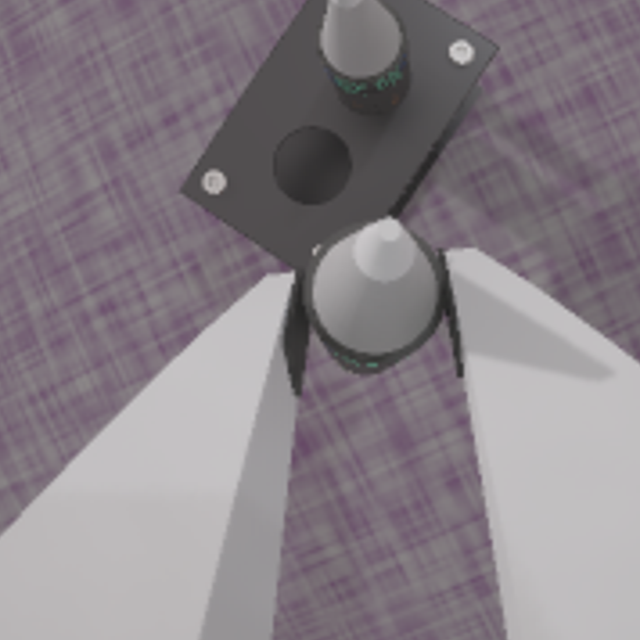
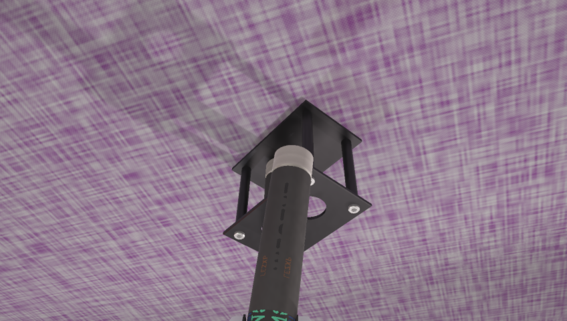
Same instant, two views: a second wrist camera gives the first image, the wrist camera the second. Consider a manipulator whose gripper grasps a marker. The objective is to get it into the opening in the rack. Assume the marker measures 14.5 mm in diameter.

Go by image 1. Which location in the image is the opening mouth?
(312, 165)
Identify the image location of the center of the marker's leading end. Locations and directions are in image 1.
(364, 337)
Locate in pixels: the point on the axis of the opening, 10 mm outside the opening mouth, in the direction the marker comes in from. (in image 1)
(304, 159)
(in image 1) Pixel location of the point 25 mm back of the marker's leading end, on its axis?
(367, 327)
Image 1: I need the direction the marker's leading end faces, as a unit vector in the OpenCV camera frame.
[-0.03, 0.13, 0.99]
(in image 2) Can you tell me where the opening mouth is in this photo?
(308, 208)
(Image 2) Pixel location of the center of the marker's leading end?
(294, 155)
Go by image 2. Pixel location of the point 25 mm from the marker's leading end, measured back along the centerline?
(286, 212)
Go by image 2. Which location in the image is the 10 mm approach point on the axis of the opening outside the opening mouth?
(309, 226)
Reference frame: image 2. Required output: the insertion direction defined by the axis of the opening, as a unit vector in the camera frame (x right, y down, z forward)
[0.02, -0.69, 0.73]
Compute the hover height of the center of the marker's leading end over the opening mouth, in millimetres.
3
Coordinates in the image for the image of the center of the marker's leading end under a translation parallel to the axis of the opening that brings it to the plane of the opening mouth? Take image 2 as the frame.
(294, 150)
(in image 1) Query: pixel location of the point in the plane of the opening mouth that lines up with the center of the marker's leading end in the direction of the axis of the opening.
(365, 335)
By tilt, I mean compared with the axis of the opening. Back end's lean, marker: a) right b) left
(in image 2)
b
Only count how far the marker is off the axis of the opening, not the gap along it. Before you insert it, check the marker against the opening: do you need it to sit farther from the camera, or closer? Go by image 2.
Farther
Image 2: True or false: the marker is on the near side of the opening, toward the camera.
True
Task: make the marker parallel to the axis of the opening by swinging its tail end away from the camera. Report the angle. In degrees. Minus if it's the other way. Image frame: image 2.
-9
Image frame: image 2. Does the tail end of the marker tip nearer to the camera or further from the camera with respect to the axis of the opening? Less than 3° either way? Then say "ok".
further
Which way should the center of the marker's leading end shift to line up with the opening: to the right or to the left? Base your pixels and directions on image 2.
right
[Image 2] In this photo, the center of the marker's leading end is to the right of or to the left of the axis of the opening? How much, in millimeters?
5 mm left
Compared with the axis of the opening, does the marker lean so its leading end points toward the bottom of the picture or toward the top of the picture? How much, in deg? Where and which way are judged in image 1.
10° down
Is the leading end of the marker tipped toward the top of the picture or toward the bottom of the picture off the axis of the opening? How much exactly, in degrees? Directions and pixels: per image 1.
10° down
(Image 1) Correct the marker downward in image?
No
